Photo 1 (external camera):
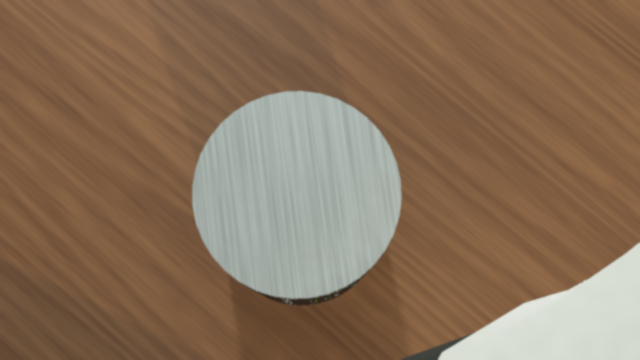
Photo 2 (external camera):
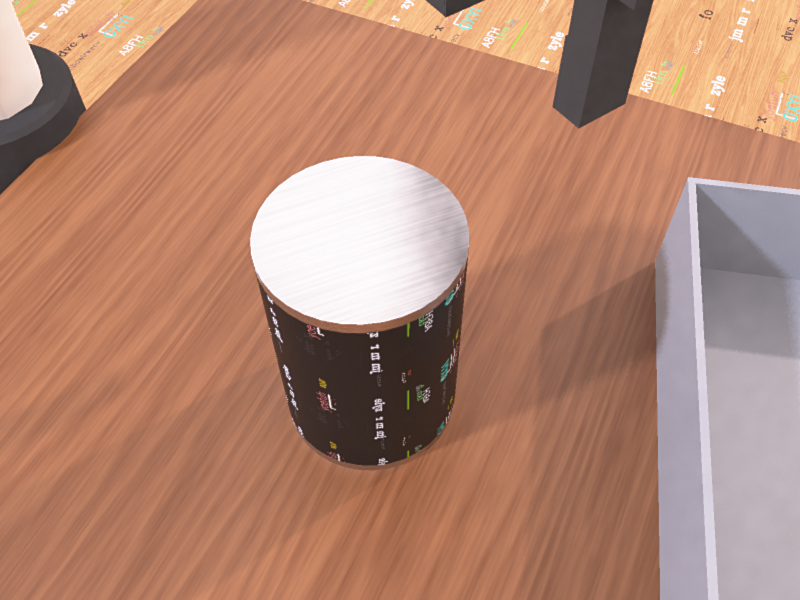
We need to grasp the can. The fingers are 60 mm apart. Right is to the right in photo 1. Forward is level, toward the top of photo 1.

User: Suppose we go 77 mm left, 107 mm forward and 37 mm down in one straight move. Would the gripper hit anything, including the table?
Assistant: Yes.
